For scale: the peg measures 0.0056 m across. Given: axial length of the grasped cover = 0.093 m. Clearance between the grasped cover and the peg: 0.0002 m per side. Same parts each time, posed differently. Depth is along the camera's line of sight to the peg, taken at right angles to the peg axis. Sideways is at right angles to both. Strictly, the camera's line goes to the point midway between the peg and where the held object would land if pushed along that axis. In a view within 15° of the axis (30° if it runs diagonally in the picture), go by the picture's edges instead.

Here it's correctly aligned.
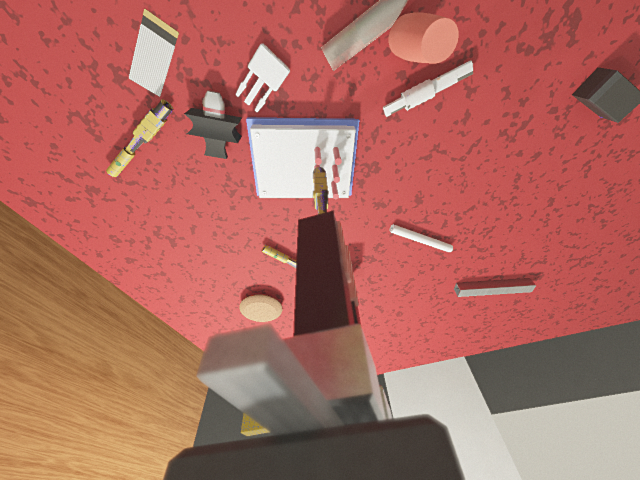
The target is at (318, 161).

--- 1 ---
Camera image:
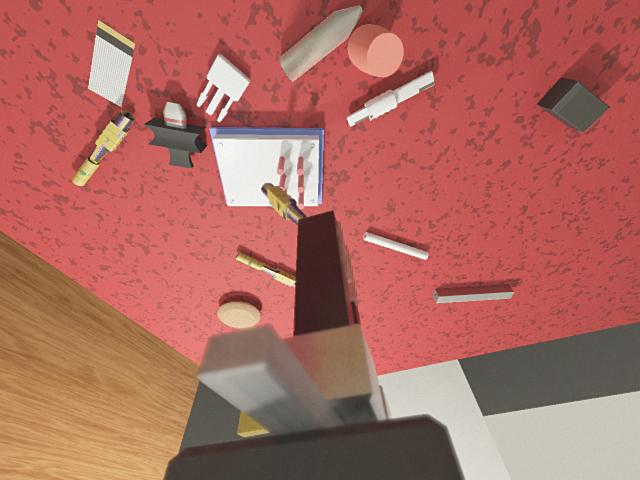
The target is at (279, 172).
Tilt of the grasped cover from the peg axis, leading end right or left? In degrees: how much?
left, 25 degrees
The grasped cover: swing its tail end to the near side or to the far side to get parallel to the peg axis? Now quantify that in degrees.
far side, 14 degrees

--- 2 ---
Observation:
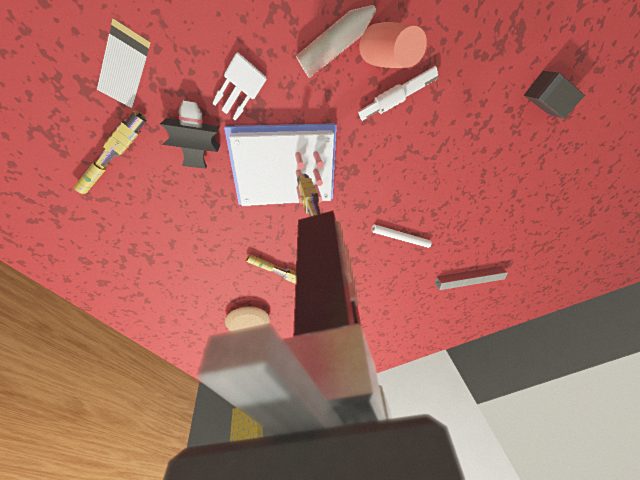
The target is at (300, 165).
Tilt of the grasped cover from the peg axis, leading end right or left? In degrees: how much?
left, 2 degrees
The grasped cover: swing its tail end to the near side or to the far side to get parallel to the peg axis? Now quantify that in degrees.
far side, 1 degree

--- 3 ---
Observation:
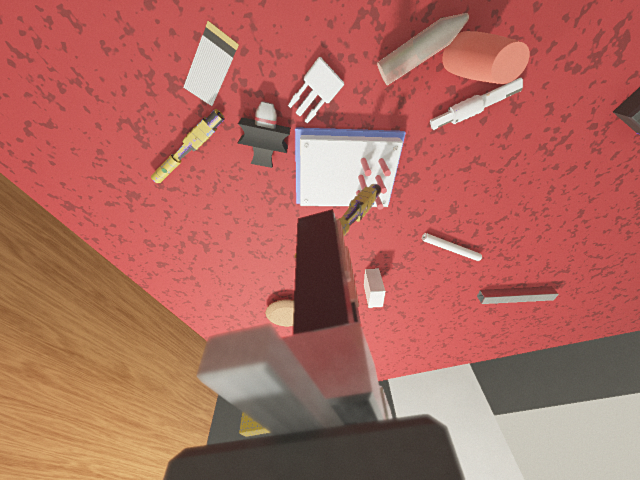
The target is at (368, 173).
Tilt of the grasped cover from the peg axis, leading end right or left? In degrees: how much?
right, 24 degrees
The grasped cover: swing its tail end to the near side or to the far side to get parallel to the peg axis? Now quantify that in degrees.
far side, 20 degrees

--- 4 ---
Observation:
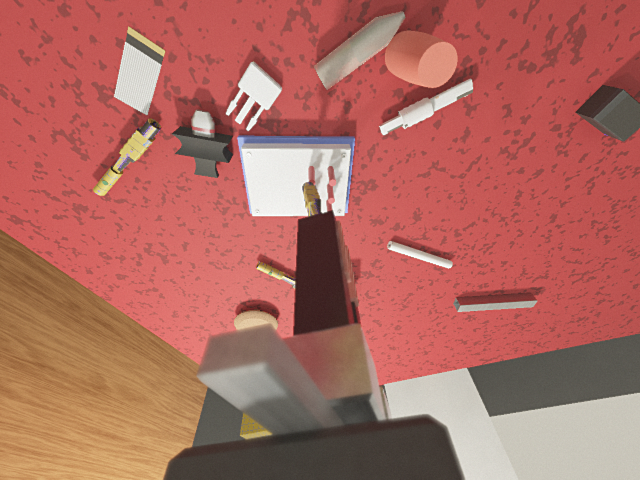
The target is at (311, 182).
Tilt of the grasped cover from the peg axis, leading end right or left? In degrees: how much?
left, 6 degrees
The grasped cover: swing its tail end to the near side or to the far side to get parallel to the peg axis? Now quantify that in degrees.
far side, 8 degrees
